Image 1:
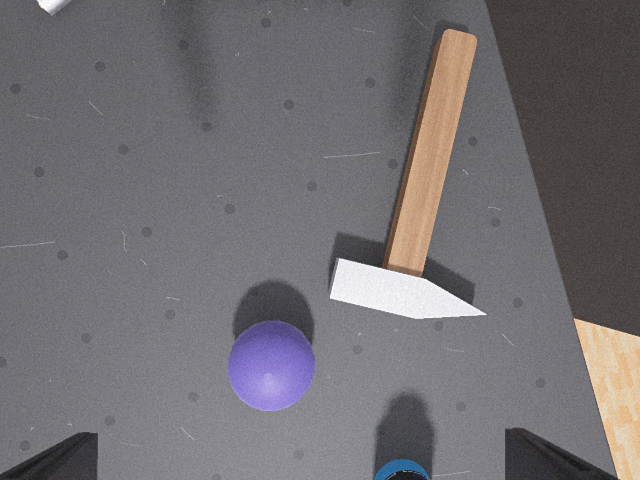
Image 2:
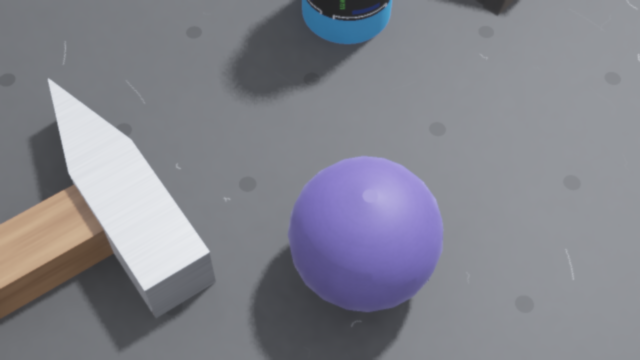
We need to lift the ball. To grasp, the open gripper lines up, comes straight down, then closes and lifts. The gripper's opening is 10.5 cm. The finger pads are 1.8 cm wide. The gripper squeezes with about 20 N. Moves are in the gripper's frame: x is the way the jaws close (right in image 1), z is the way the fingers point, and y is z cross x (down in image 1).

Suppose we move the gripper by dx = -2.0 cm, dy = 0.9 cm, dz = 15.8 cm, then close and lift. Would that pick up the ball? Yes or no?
Yes

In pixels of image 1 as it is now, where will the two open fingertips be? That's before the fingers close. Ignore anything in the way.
(182, 353) and (357, 352)
